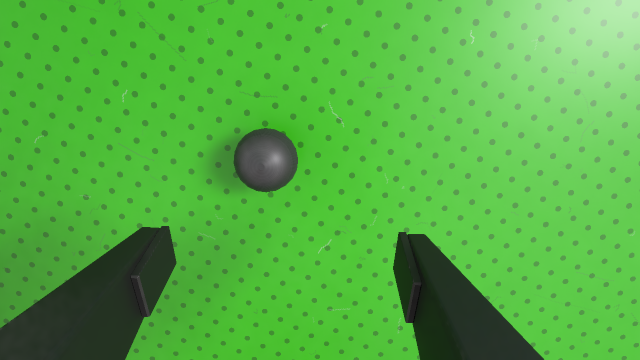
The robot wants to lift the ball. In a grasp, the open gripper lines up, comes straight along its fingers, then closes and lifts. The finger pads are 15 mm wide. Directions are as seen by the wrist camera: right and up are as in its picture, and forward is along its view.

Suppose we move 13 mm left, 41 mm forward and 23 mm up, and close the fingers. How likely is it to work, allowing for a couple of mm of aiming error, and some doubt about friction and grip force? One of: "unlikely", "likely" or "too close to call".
unlikely
